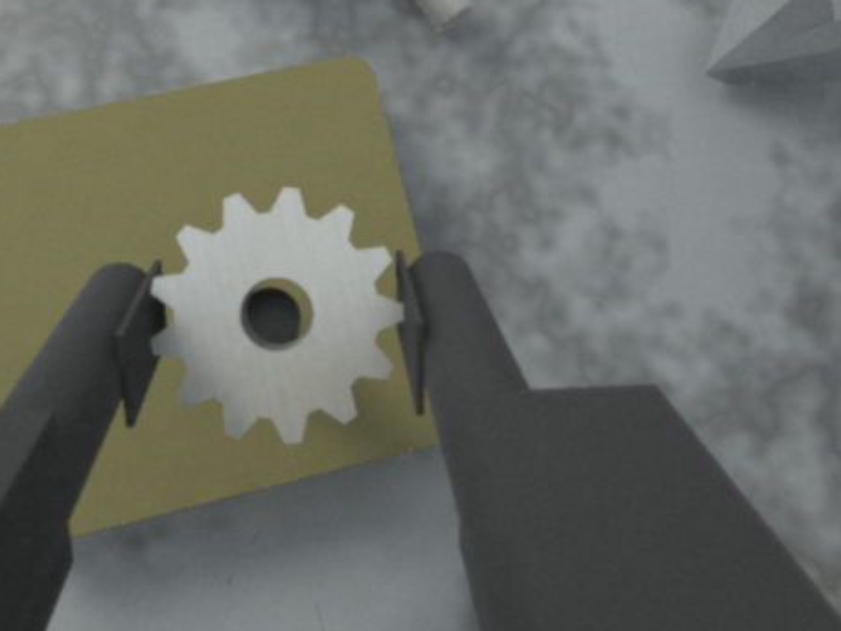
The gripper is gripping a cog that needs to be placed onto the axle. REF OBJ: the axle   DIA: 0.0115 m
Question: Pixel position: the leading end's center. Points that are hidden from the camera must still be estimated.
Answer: [280, 310]
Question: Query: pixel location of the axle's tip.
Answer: [269, 318]
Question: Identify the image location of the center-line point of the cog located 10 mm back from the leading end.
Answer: [278, 312]
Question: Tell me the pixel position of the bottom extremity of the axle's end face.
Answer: [269, 349]
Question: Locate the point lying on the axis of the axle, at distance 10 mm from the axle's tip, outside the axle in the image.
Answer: [269, 312]
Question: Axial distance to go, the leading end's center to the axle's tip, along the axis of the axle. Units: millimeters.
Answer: Unclear when looking along the axis: probably 0 to 6 mm. A look from the side would settle it.
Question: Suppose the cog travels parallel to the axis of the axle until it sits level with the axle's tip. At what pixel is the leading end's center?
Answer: [280, 312]
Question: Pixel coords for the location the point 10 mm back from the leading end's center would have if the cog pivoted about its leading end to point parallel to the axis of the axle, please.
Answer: [279, 303]
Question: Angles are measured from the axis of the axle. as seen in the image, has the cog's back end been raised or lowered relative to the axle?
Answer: it's been lowered.
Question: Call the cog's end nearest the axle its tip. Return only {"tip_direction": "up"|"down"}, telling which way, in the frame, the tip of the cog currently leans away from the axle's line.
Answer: {"tip_direction": "up"}
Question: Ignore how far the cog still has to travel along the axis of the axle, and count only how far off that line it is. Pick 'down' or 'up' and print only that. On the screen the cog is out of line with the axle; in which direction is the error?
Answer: up
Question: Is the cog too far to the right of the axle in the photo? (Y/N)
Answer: Y
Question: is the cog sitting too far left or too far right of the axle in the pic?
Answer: too far right
